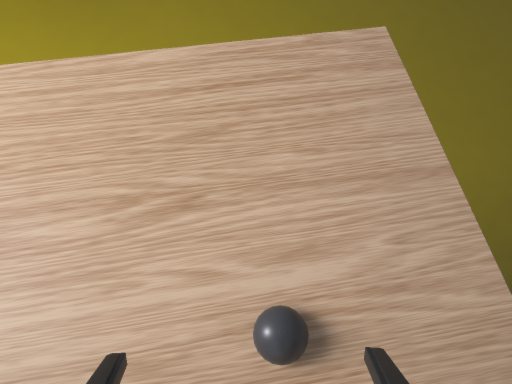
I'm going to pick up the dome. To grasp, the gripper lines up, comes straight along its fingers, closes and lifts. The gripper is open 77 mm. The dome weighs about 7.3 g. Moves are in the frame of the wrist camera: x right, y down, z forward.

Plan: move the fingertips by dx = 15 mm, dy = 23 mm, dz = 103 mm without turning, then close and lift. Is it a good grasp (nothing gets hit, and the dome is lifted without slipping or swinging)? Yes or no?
No
